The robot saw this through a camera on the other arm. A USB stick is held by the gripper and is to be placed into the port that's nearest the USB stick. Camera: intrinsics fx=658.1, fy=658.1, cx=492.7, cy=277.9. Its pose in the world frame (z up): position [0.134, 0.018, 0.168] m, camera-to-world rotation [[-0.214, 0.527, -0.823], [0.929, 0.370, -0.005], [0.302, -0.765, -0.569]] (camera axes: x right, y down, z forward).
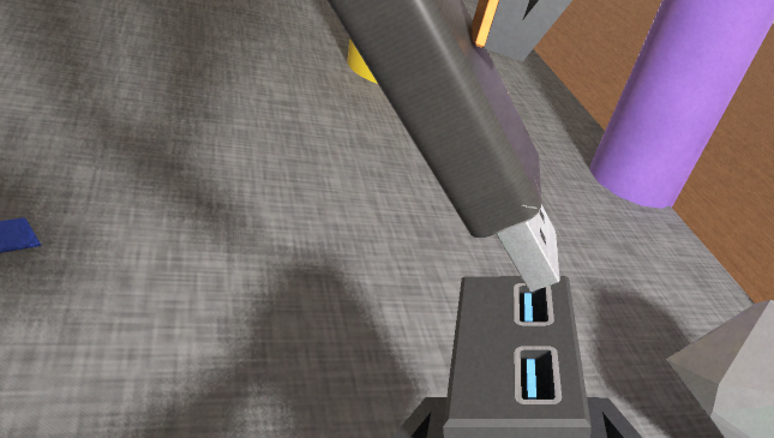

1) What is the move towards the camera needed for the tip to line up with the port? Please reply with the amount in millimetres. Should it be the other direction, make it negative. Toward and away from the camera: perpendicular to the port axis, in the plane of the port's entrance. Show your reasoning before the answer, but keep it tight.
Tip at (543,261), port at (537,373)
Gap along the axis ≈ 21.9 mm
Pushed straight in, it lands at (541,381)
Its miss has a component of 7.6 px towards the camera
Scale that way ≈ 3.99 px/mm
Offset = 7.6 / 3.99 = 1.9 mm
Final answer: -1.9

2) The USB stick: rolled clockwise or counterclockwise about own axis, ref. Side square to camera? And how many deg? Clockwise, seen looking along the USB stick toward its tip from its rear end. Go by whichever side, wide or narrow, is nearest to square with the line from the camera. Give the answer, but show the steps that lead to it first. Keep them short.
Across its tip, its midline runs from (529,266) to (558,256)
Square to the camera, that would run from (529,268) to (557,253)
So it's rolled about 15° clockwise
Final answer: 15 degrees clockwise

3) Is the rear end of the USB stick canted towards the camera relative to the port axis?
yes

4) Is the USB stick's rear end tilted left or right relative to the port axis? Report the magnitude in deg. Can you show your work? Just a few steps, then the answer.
Tip at (543,261)
30 mm back along its center line: (441,75)
If it were straight, that would be at (548,40)
The difference has a component of 104.3 px left
At about 8.46 px/mm, that's 104.3 / 8.46 = 12.3 mm
Its rear end leans asin(12.3 / 30) = 24° that way, so its tip points right
Final answer: 24 degrees left

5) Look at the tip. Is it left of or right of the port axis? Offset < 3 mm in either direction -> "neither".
neither

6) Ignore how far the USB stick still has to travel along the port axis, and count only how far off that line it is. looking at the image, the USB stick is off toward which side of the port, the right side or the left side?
the right side

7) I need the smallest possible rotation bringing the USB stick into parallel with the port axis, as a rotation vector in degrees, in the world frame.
[-23, -11, -5]

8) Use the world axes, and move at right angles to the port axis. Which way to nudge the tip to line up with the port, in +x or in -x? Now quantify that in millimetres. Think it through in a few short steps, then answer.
Move right ≈ -0.7 mm, along [-0.14, 0.93, 0.33]
Move away from the camera ≈ 1.9 mm, along [-0.99, -0.13, -0.07]
x: -0.7 × -0.14 + 1.9 × -0.99 = -1.8 mm
Final answer: 1.8 mm -x

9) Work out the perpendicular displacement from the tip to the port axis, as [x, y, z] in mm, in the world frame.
[-1.8, -0.9, -0.4]

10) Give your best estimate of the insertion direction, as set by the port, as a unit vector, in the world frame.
[0.03, 0.34, -0.94]

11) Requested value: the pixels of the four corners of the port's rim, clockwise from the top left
(520,349), (551,349), (555,400), (521,400)

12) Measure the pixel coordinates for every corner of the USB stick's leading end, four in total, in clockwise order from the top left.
(528,242), (556,231), (560,282), (529,293)

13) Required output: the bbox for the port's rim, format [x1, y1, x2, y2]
[520, 349, 555, 400]
